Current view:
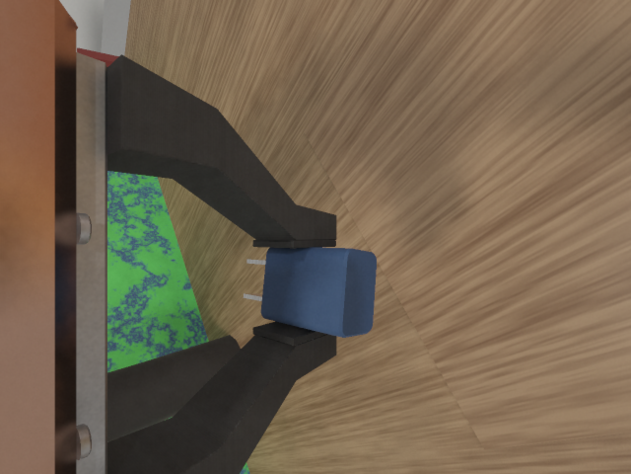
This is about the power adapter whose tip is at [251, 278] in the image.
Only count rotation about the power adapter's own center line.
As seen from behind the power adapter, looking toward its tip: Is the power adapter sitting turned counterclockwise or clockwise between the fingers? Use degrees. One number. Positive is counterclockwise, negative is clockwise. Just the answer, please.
-7
